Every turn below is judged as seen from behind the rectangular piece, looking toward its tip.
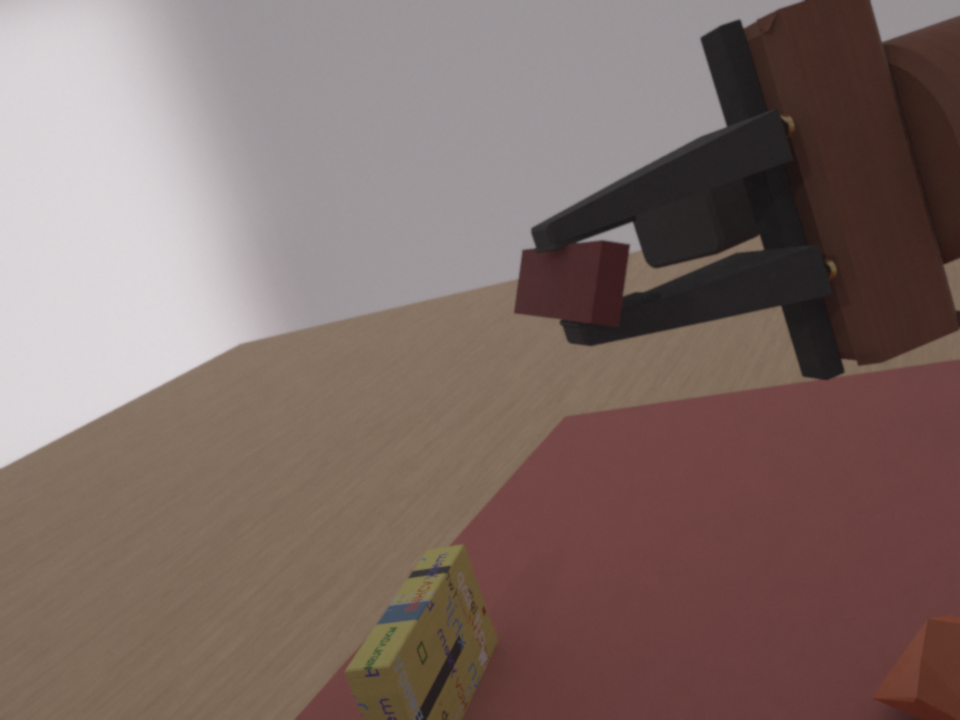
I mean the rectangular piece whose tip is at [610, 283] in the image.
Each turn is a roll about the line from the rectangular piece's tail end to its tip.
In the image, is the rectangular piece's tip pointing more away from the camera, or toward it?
toward
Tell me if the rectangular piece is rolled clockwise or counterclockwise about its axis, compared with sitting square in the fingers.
counterclockwise
